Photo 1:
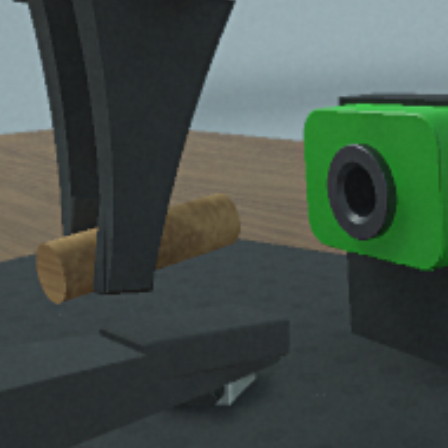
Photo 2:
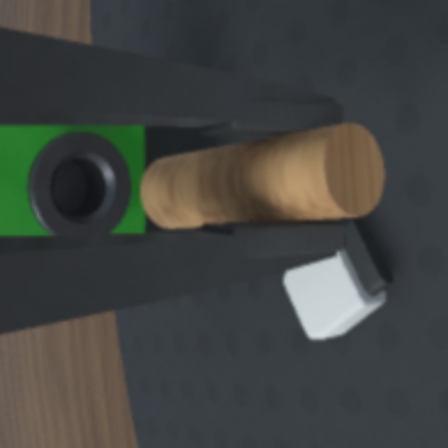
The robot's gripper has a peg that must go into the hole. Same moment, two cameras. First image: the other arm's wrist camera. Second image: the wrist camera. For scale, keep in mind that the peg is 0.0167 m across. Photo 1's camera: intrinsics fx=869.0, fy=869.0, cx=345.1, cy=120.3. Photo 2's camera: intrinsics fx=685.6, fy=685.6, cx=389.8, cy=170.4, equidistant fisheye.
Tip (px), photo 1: (223, 218)
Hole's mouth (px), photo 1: (355, 192)
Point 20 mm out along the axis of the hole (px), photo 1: (309, 201)
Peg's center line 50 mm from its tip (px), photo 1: (76, 265)
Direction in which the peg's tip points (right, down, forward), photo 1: [0.71, -0.18, 0.68]
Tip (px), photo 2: (170, 192)
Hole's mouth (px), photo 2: (83, 187)
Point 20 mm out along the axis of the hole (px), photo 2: (110, 189)
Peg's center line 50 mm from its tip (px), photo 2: (324, 173)
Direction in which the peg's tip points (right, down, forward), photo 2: [-0.79, 0.09, 0.60]
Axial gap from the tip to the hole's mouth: 53.0 mm
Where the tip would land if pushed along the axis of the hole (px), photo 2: (83, 187)
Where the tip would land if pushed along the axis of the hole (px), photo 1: (355, 193)
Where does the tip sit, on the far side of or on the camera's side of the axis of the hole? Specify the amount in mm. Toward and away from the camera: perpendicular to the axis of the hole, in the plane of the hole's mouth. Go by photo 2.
Far side, 0.2 mm
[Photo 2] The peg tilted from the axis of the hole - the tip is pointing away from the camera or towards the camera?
Towards
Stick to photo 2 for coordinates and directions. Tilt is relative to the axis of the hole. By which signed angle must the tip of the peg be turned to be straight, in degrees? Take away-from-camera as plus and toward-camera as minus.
+4°
